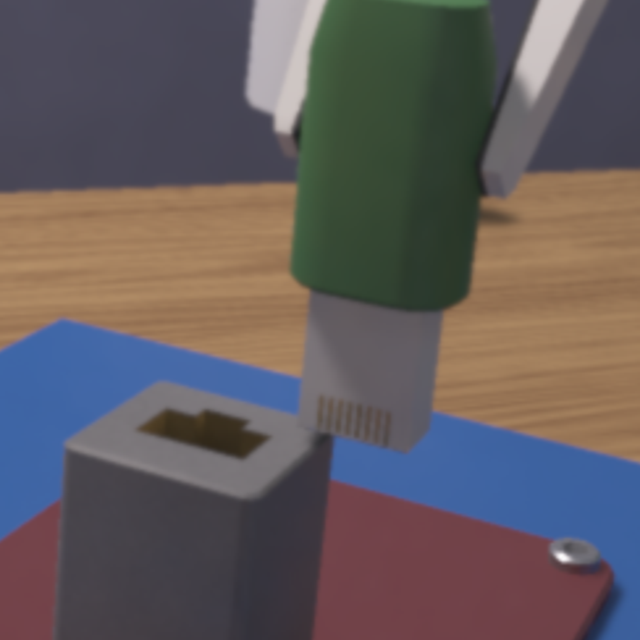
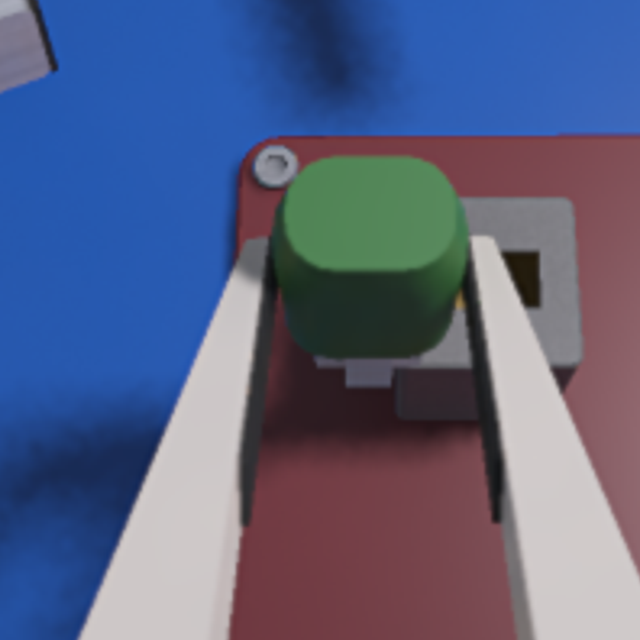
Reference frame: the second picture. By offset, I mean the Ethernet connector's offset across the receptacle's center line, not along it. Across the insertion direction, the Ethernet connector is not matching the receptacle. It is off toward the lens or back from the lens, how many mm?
Toward the lens, 9.2 mm.
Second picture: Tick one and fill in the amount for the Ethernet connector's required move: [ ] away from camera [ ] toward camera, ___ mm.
Away from camera, 9.2 mm
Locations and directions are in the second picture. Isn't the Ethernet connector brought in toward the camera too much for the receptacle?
Yes
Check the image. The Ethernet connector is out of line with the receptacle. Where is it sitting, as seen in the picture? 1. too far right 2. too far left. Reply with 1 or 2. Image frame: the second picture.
2
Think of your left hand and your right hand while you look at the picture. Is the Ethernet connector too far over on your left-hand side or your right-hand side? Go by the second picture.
It's too far over on the left-hand side.
